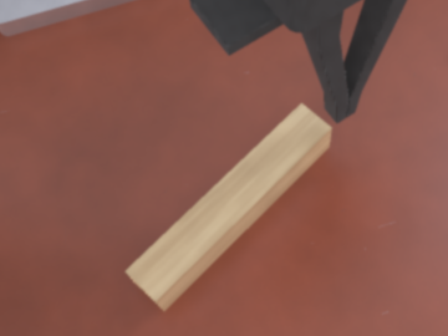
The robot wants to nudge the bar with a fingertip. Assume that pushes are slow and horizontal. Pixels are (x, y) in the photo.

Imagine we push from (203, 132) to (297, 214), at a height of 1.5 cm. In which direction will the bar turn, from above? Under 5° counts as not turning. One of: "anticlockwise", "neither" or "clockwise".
clockwise
